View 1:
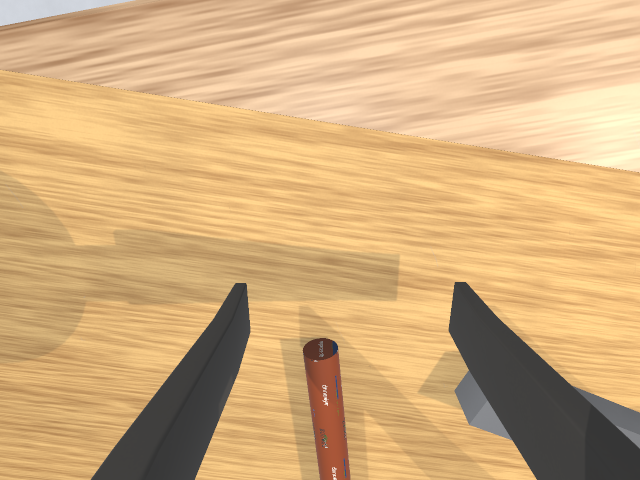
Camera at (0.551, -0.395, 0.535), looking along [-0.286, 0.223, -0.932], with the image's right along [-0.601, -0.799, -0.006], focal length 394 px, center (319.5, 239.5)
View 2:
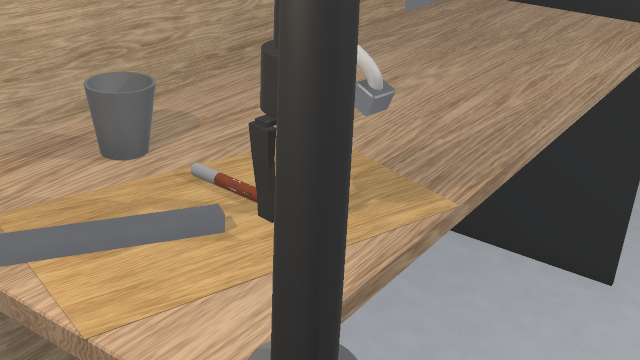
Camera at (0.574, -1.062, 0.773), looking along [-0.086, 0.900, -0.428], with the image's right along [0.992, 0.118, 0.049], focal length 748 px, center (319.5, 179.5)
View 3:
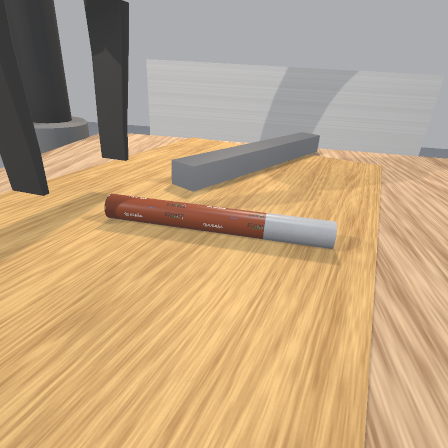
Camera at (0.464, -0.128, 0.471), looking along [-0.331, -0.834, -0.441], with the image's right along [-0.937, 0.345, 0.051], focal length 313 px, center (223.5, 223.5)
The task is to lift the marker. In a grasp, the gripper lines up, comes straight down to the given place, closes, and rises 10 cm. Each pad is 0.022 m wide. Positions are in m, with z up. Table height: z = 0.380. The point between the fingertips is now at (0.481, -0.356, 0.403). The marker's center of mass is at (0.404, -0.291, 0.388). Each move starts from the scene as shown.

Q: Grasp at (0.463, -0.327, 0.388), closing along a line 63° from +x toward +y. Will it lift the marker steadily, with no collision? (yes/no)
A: yes

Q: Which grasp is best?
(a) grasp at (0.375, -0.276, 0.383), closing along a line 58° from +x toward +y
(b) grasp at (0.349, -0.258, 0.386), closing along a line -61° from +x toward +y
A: (a)

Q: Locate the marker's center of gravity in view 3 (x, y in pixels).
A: (216, 219)

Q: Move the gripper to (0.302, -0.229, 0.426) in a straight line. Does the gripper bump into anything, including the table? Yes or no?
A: No

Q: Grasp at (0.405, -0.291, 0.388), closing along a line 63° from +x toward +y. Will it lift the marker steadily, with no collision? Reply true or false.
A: true

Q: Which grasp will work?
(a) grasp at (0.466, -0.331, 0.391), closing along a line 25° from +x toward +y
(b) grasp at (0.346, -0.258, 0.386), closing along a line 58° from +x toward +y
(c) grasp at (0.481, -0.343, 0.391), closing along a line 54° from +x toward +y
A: (b)

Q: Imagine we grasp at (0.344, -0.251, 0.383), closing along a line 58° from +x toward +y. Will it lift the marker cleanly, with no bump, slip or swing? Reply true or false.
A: true

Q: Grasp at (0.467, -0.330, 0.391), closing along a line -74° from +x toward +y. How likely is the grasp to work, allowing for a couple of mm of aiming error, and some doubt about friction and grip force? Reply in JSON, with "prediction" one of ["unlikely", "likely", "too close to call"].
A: {"prediction": "unlikely"}

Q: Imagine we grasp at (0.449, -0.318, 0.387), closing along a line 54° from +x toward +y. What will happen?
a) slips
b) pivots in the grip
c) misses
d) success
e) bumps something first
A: d
